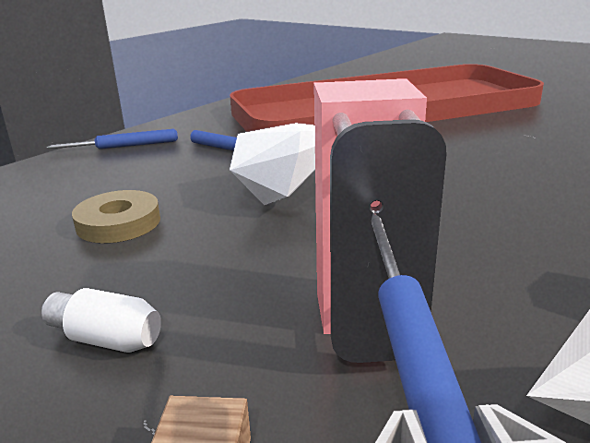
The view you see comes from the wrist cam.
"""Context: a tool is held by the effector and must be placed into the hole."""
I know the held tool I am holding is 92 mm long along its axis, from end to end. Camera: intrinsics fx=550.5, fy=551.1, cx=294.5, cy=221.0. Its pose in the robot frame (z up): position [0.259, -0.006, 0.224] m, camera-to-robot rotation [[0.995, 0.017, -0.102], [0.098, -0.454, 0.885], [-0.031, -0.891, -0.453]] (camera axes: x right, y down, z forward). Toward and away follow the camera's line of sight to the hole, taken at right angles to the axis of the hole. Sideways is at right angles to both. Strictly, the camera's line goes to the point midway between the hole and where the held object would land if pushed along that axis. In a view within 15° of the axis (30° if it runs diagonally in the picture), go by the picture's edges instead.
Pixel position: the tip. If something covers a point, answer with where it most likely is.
(373, 213)
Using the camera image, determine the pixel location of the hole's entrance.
(376, 206)
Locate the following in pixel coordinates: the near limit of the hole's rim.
(374, 202)
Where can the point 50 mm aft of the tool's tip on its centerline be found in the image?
(414, 339)
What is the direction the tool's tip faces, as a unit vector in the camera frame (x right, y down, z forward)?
[-0.04, -0.51, 0.86]
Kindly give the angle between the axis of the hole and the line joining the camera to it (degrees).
28°
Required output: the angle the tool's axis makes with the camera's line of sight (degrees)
31°
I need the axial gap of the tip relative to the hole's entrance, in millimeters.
3.8 mm
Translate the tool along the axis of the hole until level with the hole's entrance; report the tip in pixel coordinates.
(371, 207)
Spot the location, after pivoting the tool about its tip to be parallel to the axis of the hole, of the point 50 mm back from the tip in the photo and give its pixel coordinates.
(420, 326)
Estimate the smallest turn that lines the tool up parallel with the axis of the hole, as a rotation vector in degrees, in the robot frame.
[-4, -1, 1]
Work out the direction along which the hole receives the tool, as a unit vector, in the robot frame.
[-0.15, 0.99, 0.00]
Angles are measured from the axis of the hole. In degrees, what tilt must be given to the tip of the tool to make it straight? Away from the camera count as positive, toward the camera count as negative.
+3°
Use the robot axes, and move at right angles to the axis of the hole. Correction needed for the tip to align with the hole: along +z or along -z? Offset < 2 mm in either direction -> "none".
none
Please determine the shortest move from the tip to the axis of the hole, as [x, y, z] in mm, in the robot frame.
[1.5, 0.2, 0.1]
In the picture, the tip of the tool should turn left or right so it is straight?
left
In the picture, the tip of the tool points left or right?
right
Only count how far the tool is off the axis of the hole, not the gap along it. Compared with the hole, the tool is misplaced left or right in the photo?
Left
